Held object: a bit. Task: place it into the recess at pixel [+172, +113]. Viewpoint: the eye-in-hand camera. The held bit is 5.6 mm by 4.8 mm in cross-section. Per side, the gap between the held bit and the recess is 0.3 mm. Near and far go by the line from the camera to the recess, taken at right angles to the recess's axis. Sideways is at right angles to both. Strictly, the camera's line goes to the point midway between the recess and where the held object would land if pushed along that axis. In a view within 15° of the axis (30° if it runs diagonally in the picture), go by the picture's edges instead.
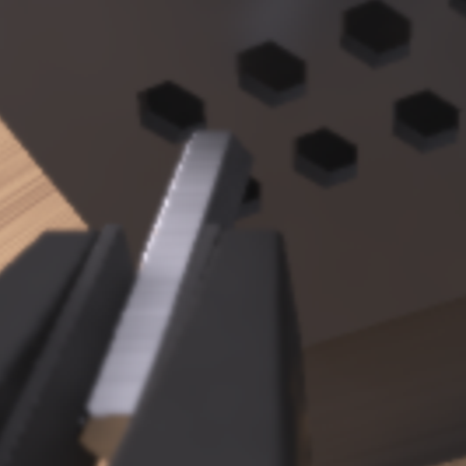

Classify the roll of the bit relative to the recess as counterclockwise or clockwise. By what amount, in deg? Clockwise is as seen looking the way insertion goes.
23° clockwise
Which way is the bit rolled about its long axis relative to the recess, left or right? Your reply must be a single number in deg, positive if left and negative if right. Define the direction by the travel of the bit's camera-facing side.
-23
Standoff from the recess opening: 7.0 mm
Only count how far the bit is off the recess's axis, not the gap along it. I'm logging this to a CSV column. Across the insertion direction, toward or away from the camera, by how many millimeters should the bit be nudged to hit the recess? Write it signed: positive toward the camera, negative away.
-3.2
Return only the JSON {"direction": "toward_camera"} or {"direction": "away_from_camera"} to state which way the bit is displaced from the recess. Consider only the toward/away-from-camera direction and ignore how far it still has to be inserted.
{"direction": "toward_camera"}
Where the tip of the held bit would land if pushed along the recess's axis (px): [239, 109]
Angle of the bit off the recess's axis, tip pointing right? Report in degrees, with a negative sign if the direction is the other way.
-2
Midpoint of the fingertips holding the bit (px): [178, 279]
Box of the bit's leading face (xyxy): [184, 129, 253, 182]
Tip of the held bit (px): [219, 156]
